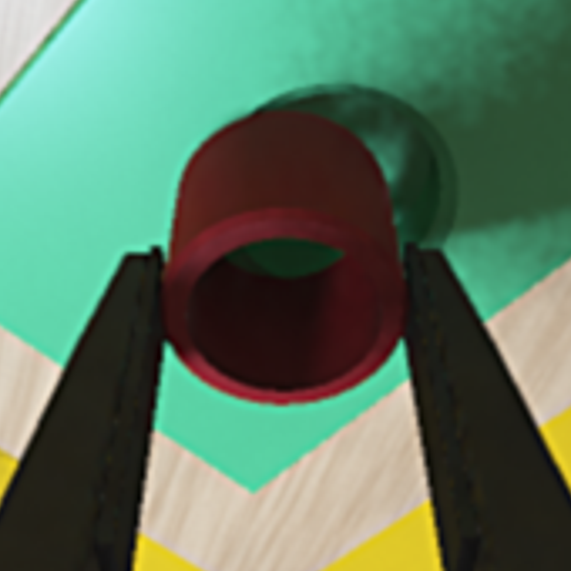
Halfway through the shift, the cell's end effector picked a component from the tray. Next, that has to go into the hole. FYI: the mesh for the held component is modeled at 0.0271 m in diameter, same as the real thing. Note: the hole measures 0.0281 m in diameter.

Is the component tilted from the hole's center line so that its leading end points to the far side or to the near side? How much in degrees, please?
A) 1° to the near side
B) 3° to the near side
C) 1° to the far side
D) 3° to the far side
B
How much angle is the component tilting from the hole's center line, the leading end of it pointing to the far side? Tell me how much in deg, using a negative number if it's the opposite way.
-3
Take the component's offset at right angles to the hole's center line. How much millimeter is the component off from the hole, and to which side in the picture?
6.3 mm to the left
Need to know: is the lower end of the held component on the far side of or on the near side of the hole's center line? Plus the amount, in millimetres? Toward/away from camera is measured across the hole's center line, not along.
0.0 mm
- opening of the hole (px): (332, 204)
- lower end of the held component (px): (283, 209)
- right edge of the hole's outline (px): (442, 200)
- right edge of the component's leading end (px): (389, 205)
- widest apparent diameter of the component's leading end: 213 px
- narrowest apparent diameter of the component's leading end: 183 px
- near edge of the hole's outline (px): (331, 99)
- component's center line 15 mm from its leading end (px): (283, 278)
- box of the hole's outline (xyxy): [222, 100, 442, 294]
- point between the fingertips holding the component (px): (283, 278)
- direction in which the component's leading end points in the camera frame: [-0.01, -0.63, 0.77]
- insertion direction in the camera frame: [0.00, -0.60, 0.80]
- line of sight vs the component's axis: 32°
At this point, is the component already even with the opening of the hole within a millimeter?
yes
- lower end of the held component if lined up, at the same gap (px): (332, 207)
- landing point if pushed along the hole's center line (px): (283, 206)
